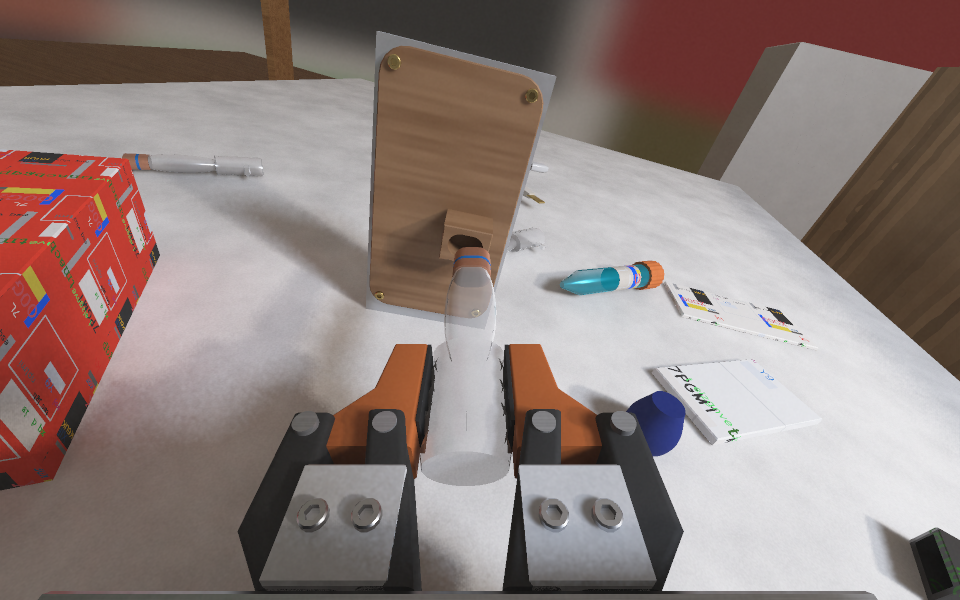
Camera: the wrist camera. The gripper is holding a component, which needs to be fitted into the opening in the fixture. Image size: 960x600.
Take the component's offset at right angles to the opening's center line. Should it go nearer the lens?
No
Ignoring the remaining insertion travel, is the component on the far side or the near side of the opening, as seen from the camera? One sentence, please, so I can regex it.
It is on the near side.
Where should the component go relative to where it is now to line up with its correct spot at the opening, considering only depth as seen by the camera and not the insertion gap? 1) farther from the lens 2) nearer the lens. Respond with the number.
1
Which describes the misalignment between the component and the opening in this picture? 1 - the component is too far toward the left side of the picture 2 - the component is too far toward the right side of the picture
2
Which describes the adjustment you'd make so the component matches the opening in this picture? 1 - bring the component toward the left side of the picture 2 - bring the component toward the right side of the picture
1
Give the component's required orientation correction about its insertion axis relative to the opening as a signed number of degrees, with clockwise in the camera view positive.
11.9°
